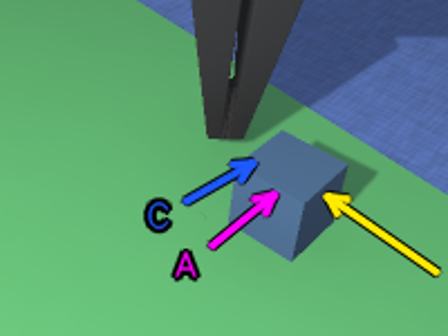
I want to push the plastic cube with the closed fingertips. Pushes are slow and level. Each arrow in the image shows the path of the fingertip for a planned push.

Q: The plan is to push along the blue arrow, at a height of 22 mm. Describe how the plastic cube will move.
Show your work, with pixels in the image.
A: The push goes from (186, 201) to (252, 163).
In the image, it goes mostly right.
The center of mass is at (286, 194). Projected to the push's height, it's at (289, 178).
The push's line passes above the center of mass.
Pushing right, above the center of mass, turns it clockwise.
Answer: It slides, and turns clockwise by about 40° (seen from above).
